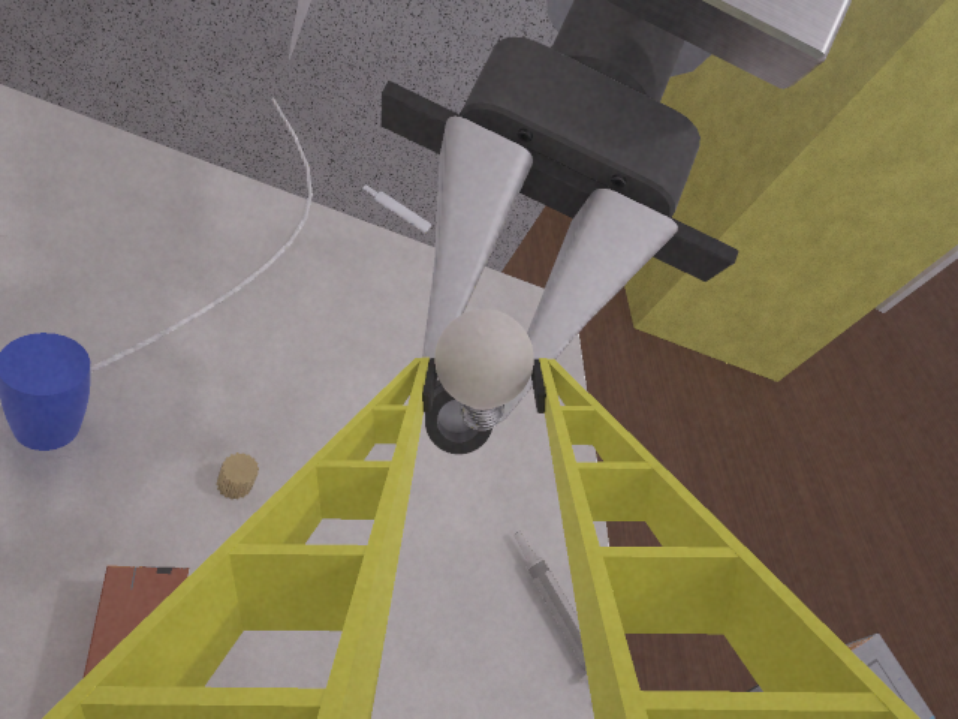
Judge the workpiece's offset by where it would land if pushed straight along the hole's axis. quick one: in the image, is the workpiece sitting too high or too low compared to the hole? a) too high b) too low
a
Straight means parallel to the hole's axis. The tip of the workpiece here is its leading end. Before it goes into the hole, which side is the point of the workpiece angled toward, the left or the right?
It's angled toward the right.
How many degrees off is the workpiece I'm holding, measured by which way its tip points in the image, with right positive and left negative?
2°
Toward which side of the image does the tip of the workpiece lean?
Right
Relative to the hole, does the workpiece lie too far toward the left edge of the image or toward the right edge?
It lies too far toward the right edge.
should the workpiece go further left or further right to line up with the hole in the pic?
further left
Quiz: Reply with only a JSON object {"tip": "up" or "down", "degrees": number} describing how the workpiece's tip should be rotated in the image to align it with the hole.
{"tip": "up", "degrees": 41}
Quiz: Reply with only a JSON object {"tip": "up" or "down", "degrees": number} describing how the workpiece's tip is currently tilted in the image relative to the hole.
{"tip": "down", "degrees": 41}
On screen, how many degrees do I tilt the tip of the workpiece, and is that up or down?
41°, up
